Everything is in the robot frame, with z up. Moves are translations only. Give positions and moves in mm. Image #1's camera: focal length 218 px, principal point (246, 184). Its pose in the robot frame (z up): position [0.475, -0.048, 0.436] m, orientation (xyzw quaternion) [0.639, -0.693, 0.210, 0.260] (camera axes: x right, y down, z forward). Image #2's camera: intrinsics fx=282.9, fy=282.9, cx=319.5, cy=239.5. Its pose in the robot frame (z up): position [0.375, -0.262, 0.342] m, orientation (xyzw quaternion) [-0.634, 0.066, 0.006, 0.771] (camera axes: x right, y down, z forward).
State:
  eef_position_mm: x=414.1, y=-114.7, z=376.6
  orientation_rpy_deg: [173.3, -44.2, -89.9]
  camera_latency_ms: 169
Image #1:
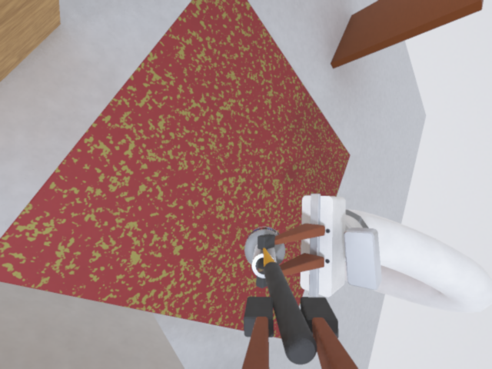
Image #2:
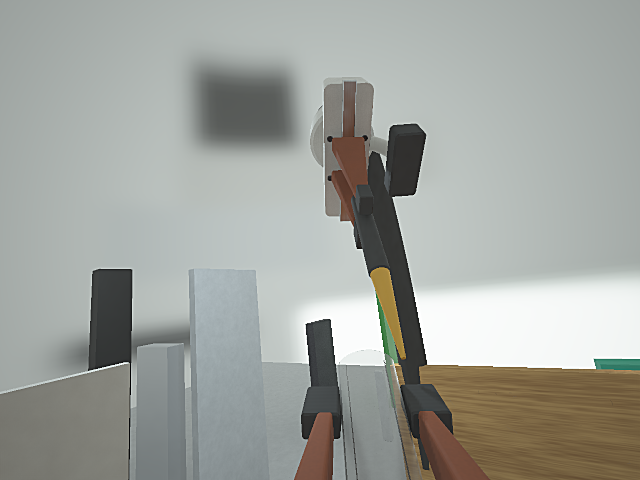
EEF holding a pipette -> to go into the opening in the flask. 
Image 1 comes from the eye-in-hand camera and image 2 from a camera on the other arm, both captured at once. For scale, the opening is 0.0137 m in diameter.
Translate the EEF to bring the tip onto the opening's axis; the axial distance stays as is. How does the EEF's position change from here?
x=-13.6, y=1.5, z=0.7
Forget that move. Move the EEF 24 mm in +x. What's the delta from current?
x=24.0, y=0.0, z=0.0
